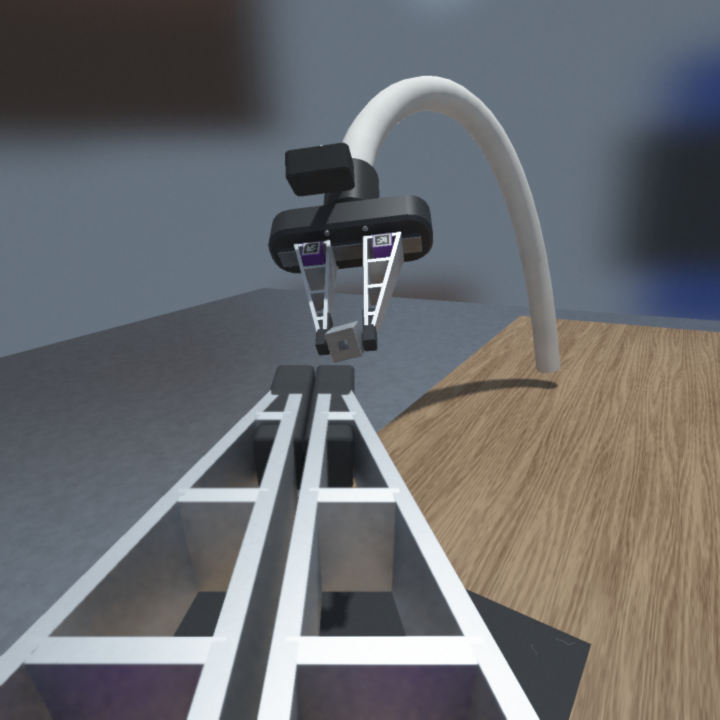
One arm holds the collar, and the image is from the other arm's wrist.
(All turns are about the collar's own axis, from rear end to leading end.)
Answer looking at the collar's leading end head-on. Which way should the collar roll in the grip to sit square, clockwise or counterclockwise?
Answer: Clockwise

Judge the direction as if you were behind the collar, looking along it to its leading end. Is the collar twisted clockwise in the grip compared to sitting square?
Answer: Yes

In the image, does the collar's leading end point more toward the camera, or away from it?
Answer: Toward
